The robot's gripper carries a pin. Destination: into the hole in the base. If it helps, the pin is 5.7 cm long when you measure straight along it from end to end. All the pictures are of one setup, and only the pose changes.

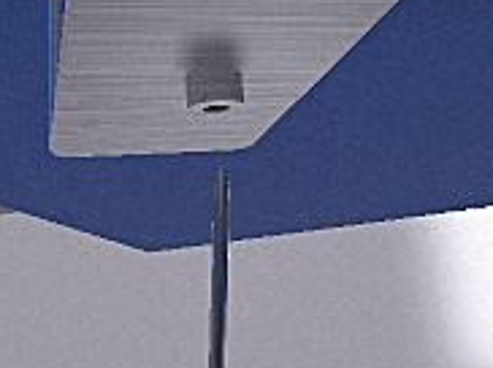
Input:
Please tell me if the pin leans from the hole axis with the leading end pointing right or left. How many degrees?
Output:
6 degrees right
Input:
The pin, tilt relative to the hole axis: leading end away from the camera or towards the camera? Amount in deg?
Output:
2 degrees away

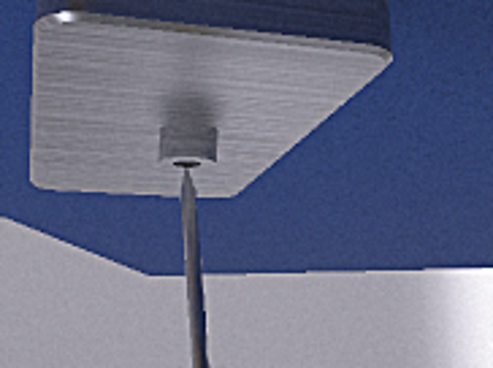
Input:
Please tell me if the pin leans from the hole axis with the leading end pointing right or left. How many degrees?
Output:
7 degrees left

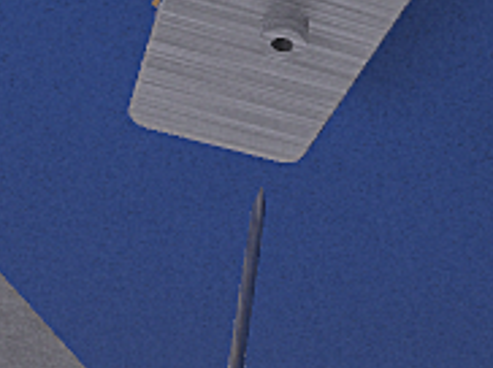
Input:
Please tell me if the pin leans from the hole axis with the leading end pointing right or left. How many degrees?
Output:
0 degrees
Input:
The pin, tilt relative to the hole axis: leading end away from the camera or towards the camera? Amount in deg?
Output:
0 degrees

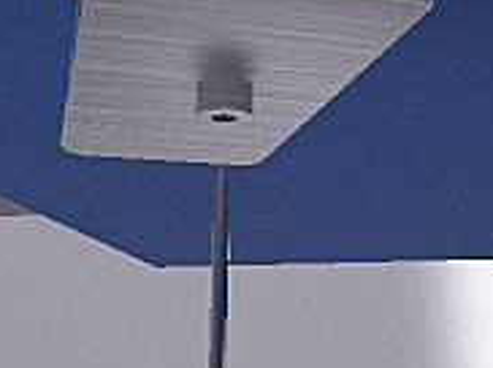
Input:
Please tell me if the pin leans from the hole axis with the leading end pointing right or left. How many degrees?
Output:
0 degrees
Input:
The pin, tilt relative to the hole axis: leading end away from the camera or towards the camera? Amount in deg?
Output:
0 degrees

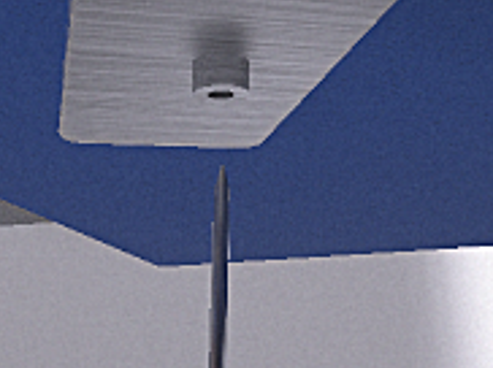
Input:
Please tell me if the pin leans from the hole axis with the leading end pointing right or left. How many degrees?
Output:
2 degrees right

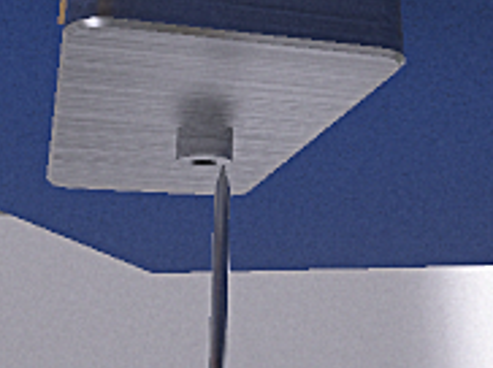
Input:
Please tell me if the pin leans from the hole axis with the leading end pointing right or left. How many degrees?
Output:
0 degrees
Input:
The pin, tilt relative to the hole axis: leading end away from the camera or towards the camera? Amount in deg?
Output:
0 degrees

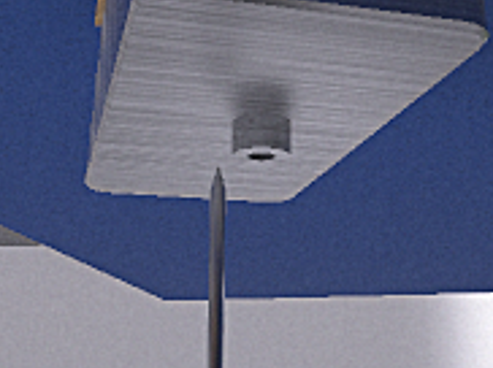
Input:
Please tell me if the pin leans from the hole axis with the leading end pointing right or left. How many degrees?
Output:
1 degree left
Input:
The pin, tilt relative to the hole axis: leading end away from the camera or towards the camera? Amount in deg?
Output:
0 degrees

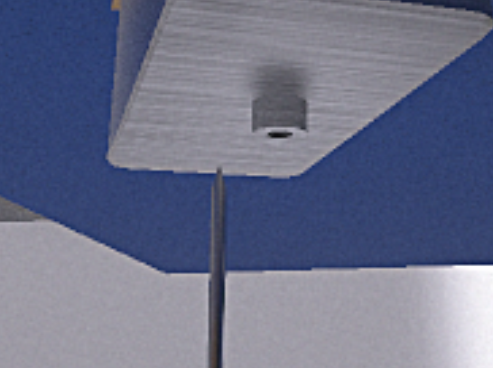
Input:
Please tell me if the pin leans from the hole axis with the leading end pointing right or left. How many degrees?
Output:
0 degrees
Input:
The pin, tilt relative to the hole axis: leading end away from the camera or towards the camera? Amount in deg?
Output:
1 degree away
